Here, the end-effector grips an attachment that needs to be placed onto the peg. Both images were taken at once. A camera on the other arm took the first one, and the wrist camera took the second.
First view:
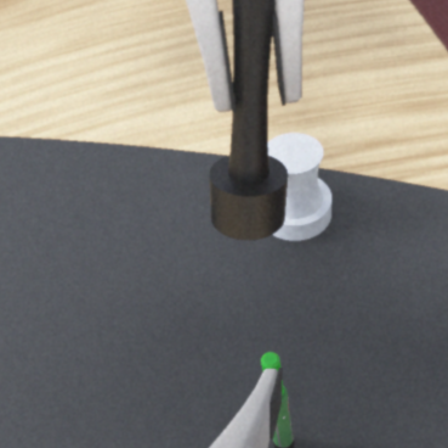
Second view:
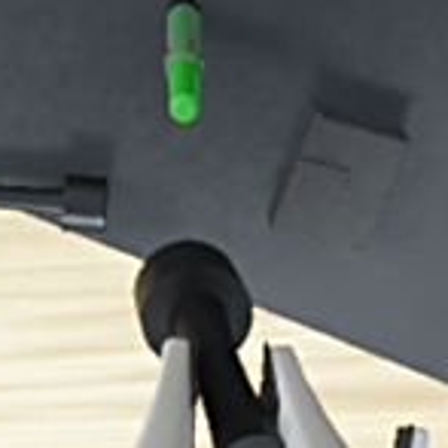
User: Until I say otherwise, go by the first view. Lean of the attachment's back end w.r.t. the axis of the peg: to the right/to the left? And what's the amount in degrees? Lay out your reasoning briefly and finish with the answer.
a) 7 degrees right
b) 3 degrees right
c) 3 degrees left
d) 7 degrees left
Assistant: Leading end at x=248, y=217
30 mm back along its center line: x=250, y=87
If it were straight, that would be at x=231, y=103
The difference has a component of 21.3 px to the right
At about 5.76 px/mm, that's 21.3 / 5.76 = 3.7 mm
Its back end leans asin(3.7 / 30) = 7° that way, so its leading end points to the left
=> a
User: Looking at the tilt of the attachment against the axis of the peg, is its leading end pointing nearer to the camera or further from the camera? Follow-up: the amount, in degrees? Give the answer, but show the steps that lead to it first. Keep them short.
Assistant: Leading end at x=248, y=217
30 mm back along its center line: x=250, y=87
If it were straight, that would be at x=231, y=103
The difference has a component of 15.6 px further from the camera
At about 3.38 px/mm, that's 15.6 / 3.38 = 4.6 mm
Its back end leans asin(4.6 / 30) = 9° that way, so its leading end points nearer to the camera
=> nearer, 9 degrees
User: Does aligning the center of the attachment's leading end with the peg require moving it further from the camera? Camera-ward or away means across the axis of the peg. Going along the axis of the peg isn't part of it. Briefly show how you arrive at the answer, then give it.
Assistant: The first view: leading end at x=248, y=217, peg at x=270, y=359
The second view: leading end at x=186, y=290, peg at x=184, y=109
Let g be the gap along the axis, d the offset away from the first view's camera, and s the offset to the right in the first view
s ≈ 0.0 mm
In the first view it looks 29.5 mm out along the axis: 0.49 g + 0.87 d = 29.5
In the second view it looks 25.4 mm out along the axis: 0.34 g - 0.94 d + 0.04 s = 25.4
Solving: g = 65.9 mm, d = -3.2 mm
=> yes
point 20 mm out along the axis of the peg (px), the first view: x=264, y=322
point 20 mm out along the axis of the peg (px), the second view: x=185, y=148
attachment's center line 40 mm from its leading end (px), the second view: x=235, y=415
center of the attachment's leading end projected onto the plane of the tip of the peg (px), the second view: x=184, y=125
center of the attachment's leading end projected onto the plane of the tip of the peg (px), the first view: x=271, y=368
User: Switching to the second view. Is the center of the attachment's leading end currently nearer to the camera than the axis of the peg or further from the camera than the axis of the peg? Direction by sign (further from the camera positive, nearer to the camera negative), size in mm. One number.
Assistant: 3.2
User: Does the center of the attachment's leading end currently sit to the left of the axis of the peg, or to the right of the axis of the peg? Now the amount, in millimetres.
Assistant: left, 0.2 mm
